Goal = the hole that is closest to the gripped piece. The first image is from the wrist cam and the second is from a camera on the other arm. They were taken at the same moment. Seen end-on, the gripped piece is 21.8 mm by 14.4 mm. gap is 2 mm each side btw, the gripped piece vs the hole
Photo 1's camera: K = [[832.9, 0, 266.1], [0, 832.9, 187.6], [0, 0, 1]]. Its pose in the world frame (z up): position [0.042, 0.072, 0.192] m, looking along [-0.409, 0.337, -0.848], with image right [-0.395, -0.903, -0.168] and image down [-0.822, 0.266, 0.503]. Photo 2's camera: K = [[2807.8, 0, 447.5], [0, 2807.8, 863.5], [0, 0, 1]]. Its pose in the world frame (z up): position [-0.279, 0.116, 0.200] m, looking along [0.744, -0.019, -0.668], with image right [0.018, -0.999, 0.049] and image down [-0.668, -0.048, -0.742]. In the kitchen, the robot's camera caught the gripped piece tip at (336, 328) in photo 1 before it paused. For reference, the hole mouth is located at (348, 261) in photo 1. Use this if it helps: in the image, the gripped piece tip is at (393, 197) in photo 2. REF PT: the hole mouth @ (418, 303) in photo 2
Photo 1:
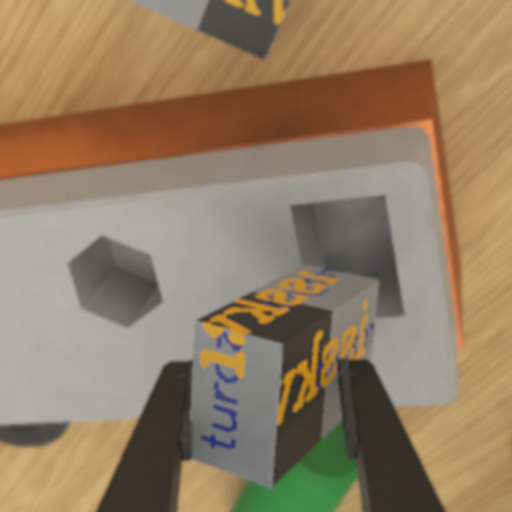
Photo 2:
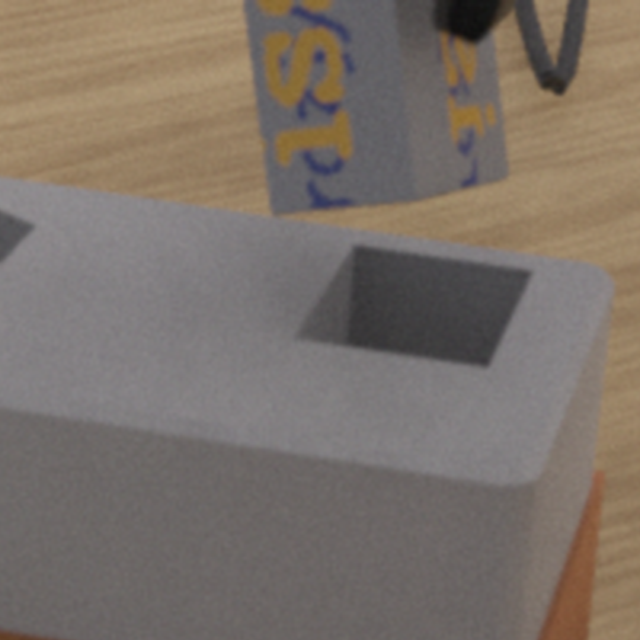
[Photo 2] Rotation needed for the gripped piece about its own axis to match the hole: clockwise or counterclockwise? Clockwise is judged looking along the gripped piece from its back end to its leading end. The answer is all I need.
counterclockwise
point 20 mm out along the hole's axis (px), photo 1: (334, 312)
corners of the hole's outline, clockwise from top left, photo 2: (354, 244), (534, 270), (488, 368), (293, 338)
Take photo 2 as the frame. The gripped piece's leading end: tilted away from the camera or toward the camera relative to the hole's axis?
toward
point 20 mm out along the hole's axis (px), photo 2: (434, 98)
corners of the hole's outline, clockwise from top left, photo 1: (289, 205), (385, 194), (405, 316), (313, 322)
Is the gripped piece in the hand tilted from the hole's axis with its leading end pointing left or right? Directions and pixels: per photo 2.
right
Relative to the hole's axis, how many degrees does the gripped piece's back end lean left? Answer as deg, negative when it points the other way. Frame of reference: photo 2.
11
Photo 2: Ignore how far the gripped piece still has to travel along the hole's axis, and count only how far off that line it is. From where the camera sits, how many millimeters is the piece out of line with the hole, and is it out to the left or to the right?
3.1 mm, to the left
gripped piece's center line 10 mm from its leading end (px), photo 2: (379, 84)
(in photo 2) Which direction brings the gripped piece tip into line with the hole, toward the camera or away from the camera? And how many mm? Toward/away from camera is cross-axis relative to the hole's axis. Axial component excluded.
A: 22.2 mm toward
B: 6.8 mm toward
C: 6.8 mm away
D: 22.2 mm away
C
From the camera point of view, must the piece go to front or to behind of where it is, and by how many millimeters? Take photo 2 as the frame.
To behind, 6.8 mm
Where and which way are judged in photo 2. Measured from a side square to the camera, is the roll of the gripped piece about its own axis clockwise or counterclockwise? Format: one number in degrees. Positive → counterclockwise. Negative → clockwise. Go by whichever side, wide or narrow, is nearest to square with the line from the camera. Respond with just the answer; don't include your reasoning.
-24
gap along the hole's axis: 12.8 mm
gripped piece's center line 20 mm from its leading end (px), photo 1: (287, 364)
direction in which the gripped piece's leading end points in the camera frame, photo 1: [0.47, -0.14, 0.87]
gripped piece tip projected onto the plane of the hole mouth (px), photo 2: (384, 328)
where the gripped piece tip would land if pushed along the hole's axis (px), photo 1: (345, 295)
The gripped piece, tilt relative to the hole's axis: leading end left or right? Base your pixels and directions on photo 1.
right
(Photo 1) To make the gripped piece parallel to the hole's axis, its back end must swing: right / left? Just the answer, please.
right
